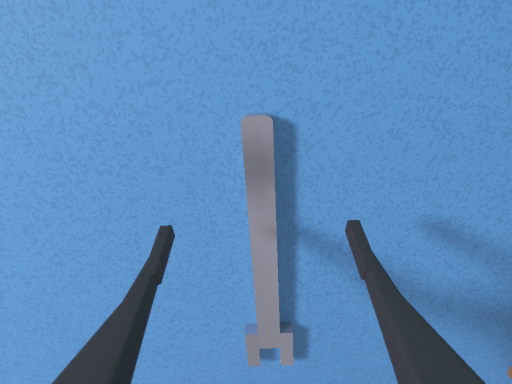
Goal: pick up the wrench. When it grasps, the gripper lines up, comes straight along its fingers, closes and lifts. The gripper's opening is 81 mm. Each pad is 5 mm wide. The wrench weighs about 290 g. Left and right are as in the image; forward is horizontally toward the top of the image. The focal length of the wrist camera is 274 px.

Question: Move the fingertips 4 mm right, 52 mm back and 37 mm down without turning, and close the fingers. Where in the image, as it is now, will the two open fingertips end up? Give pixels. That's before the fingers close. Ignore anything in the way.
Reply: [204, 266] and [324, 262]

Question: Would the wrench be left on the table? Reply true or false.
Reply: false

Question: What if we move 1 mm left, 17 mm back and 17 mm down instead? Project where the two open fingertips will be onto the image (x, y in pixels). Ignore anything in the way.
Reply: [184, 240] and [330, 236]

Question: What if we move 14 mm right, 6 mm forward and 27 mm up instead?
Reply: [188, 256] and [406, 250]

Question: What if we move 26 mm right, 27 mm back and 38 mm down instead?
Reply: [236, 233] and [363, 230]

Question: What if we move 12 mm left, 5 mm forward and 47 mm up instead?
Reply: [90, 299] and [354, 293]
